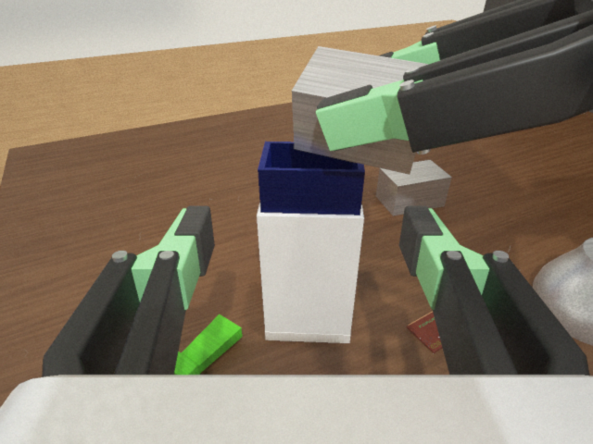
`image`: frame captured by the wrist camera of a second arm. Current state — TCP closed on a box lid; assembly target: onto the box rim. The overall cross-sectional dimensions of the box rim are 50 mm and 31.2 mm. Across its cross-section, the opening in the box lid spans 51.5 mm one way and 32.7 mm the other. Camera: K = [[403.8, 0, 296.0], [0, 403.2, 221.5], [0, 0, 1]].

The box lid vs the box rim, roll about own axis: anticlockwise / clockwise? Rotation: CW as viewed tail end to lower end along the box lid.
clockwise
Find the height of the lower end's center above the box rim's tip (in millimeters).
9.6 mm
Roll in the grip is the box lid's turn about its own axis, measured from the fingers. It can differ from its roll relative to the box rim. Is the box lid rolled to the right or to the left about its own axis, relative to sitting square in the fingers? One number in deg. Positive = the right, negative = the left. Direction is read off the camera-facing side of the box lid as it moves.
1
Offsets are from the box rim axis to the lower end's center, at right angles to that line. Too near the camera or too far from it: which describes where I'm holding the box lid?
Too far from it.
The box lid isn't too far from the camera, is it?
Yes, it is.
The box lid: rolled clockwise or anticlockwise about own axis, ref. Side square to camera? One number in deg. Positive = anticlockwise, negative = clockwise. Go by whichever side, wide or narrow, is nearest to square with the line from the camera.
-10
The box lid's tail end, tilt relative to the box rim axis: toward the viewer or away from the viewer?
toward
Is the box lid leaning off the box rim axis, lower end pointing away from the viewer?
yes
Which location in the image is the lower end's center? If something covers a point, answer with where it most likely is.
[359, 137]
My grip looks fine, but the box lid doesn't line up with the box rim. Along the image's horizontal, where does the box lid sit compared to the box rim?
To the right of it.
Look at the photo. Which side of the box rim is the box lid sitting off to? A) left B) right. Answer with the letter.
B
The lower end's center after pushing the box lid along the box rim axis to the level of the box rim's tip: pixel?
[358, 155]
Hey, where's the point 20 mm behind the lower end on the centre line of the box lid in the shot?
[364, 102]
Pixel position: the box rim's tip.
[311, 155]
